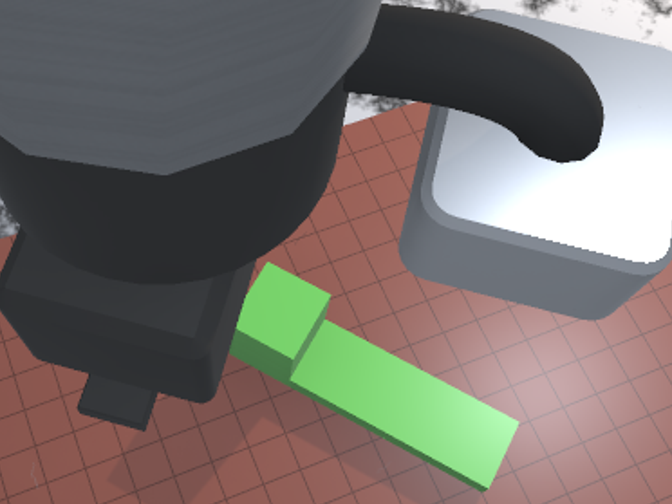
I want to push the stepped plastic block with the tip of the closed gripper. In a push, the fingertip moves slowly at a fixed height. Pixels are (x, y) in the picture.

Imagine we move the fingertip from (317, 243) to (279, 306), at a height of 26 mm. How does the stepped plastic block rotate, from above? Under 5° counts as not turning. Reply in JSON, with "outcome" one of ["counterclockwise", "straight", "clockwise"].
{"outcome": "counterclockwise"}
